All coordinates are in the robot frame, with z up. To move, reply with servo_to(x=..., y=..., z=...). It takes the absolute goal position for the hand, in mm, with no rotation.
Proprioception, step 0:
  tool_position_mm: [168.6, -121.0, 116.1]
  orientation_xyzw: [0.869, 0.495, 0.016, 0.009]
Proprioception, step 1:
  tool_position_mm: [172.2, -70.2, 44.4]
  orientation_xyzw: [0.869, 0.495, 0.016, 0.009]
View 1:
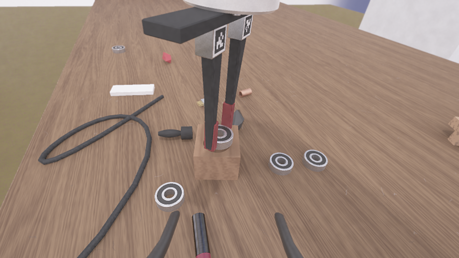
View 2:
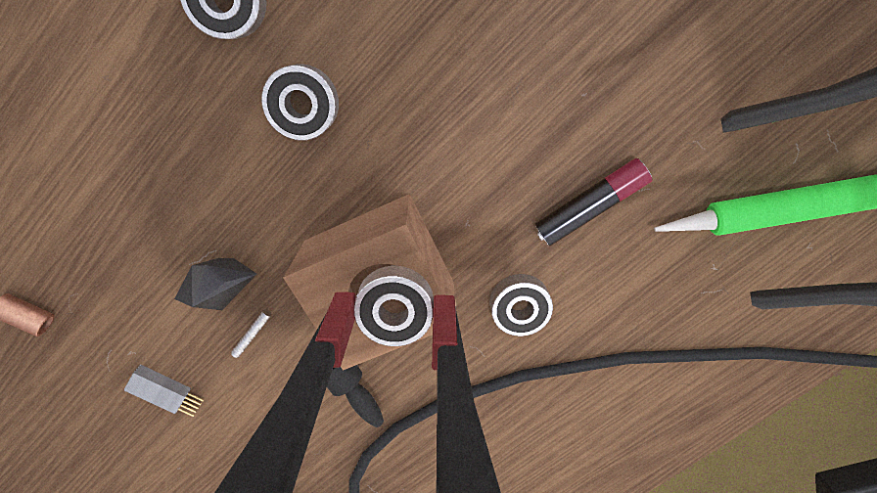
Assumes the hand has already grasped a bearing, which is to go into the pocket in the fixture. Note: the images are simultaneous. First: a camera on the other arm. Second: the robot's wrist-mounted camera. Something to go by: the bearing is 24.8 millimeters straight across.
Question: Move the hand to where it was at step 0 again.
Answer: servo_to(x=168.6, y=-121.0, z=116.1)
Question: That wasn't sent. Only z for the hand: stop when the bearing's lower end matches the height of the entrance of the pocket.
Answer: servo_to(x=172.2, y=-70.2, z=35.9)
